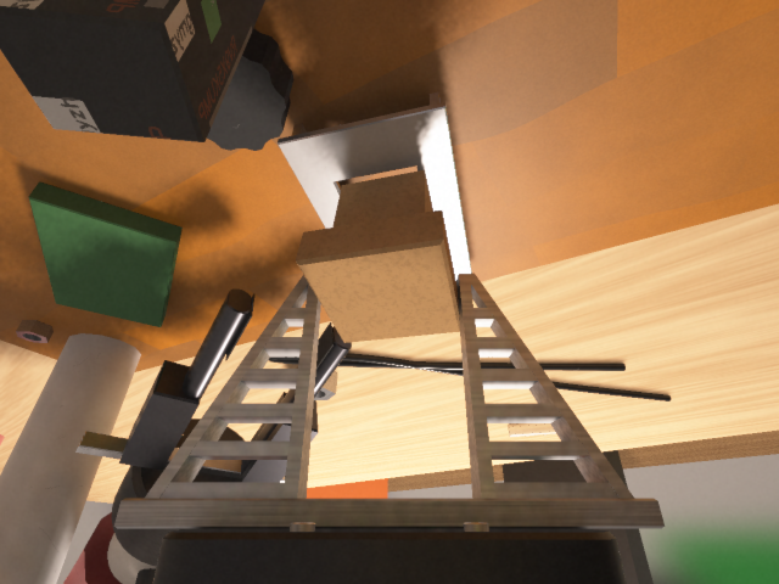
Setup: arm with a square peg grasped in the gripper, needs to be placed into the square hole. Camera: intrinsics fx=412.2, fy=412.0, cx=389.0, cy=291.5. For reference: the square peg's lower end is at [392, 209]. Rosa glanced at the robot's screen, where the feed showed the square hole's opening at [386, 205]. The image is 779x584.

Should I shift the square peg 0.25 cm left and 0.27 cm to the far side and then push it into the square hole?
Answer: No. Tilt the square peg's back end 7° to the far side, pivoting on its leading end. Then make that move, and guide it straight in.

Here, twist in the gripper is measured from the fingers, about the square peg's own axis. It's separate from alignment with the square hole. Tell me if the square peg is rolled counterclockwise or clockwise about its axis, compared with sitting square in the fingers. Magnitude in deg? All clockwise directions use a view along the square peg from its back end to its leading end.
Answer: Counterclockwise, 14°

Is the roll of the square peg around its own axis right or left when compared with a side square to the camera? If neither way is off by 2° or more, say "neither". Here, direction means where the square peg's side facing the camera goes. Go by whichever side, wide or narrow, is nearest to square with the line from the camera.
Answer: Left
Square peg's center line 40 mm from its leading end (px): [386, 294]
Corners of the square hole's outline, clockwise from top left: [335, 183], [416, 167], [431, 225], [360, 236]
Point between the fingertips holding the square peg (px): [389, 277]
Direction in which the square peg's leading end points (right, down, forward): [0.05, -0.76, 0.65]
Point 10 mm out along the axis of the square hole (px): [385, 225]
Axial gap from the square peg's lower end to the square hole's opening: 0.45 cm
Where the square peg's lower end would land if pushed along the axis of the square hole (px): [393, 200]
